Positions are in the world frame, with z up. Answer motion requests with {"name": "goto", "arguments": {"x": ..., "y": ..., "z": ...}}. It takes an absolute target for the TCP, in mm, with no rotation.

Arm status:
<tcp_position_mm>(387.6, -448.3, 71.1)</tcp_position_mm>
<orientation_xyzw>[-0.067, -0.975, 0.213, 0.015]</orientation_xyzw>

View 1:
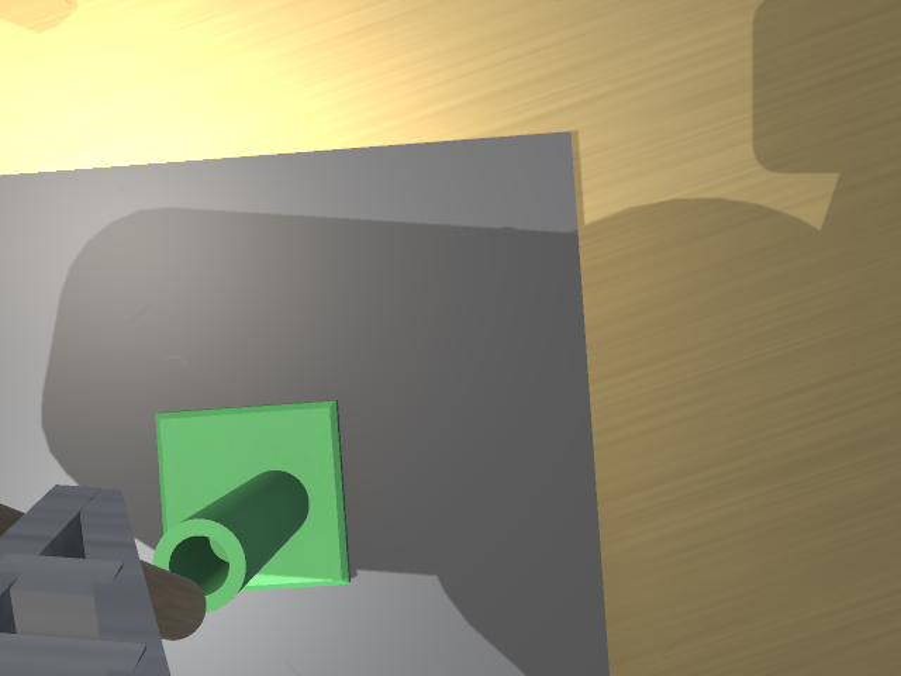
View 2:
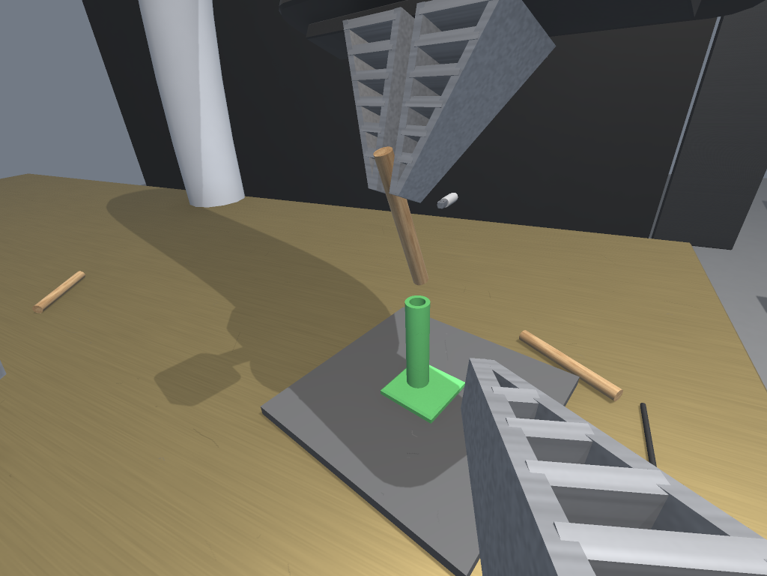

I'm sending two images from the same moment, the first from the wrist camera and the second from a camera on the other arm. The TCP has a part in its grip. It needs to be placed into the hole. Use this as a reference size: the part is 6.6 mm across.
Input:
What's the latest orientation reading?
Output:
[-0.067, -0.975, 0.213, 0.015]
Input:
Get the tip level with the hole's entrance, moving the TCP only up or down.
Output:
{"name": "goto", "arguments": {"x": 387.6, "y": -448.3, "z": 61.4}}
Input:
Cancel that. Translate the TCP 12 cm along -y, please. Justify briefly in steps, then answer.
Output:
Now at (387.6, -448.3, 71.1)
Move by (0.0, -120.0, 0.0)
x: 387.6 + 0.0 = 387.6
y: -448.3 - 120.0 = -568.3
z: 71.1 + 0.0 = 71.1
=> {"name": "goto", "arguments": {"x": 387.6, "y": -568.3, "z": 71.1}}
